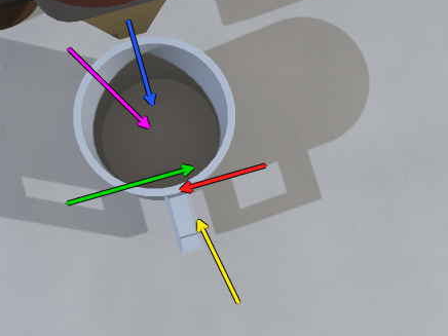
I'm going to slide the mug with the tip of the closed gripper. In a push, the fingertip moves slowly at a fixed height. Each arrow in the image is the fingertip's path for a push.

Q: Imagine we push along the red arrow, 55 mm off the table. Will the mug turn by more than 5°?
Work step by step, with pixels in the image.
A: The push goes from (264, 165) to (182, 189).
In the image, it goes mostly left.
The center of mass is at (161, 139). Projected to the push's height, it's at (159, 135).
The push's line passes below the center of mass.
Pushing left, below the center of mass, turns it clockwise.
Answer: Yes
